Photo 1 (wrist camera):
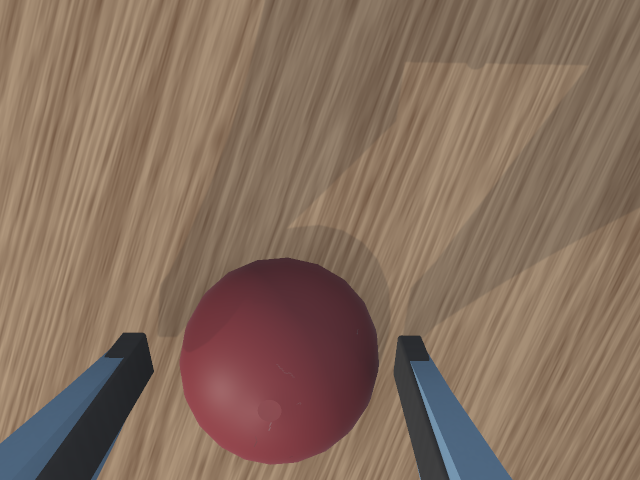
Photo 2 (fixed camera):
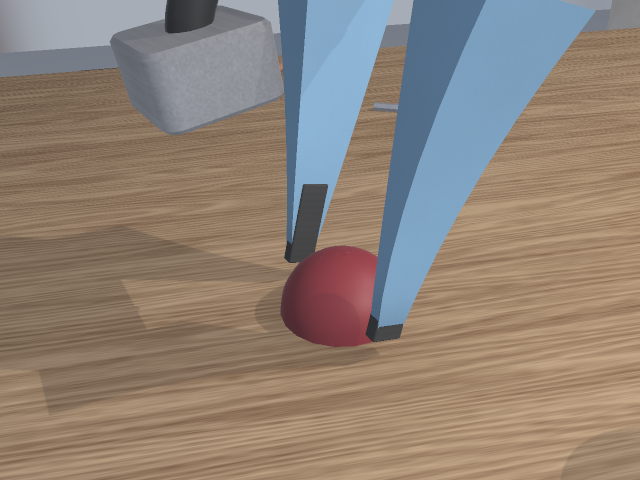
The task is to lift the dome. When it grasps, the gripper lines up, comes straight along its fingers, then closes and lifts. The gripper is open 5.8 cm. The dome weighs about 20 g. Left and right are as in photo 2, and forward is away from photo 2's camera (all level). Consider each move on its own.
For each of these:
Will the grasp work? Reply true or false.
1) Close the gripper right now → true
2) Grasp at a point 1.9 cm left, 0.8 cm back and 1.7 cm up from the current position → false
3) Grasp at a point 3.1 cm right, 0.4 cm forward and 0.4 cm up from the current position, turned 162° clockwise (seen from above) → false
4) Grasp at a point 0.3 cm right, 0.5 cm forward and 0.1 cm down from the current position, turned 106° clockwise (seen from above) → true
